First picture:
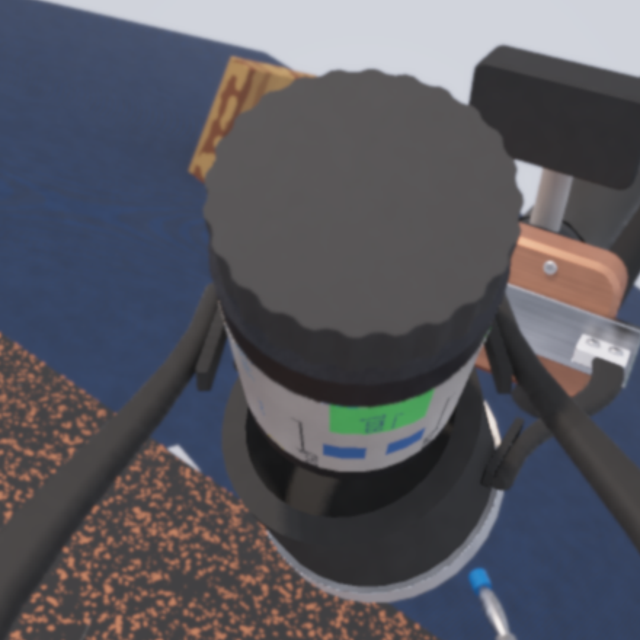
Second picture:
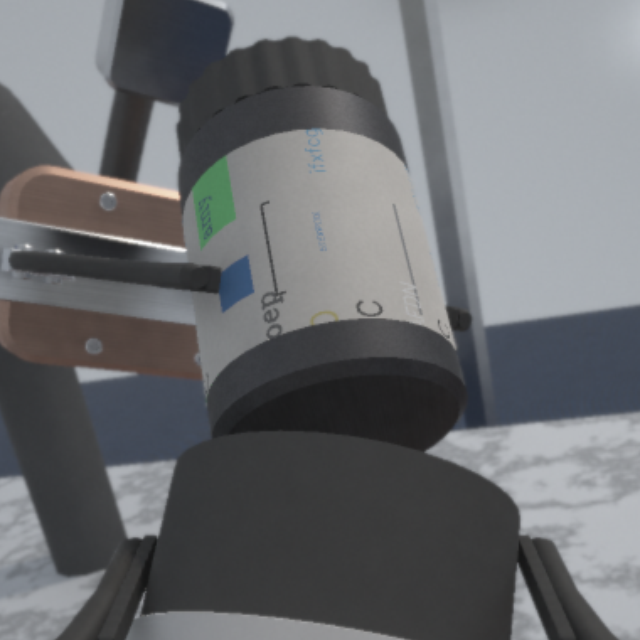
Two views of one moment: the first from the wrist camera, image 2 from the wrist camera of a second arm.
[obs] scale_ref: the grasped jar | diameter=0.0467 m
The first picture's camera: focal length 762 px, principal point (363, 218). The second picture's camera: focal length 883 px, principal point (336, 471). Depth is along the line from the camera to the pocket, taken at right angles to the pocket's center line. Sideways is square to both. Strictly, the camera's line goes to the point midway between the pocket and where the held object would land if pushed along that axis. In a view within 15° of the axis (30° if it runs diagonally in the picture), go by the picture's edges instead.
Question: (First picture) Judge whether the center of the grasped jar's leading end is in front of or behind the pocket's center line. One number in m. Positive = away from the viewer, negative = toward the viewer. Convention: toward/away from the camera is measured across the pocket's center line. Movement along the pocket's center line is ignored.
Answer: 0.0005

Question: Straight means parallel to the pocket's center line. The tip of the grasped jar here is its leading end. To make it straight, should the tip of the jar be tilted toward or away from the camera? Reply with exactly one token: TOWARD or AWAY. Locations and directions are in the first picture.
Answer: TOWARD

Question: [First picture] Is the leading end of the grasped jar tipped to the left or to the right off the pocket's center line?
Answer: Left

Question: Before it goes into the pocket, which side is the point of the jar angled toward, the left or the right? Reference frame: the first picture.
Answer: It's angled toward the left.
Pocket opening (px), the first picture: (348, 408)
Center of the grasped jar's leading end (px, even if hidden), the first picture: (351, 373)
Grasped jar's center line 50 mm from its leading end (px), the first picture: (358, 267)
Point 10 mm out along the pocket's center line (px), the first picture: (337, 387)
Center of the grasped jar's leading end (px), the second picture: (342, 435)
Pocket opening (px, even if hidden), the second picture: (345, 503)
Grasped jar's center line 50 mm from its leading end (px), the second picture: (299, 213)
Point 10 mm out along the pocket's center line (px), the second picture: (353, 452)
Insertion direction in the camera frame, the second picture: [-0.15, 0.92, -0.35]
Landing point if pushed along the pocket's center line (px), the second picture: (333, 495)
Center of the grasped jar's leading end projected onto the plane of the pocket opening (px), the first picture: (363, 397)

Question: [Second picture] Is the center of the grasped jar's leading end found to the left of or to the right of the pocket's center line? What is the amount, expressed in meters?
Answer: Left, 0.0024 m

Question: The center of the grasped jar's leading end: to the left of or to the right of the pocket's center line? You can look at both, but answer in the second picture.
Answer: Left
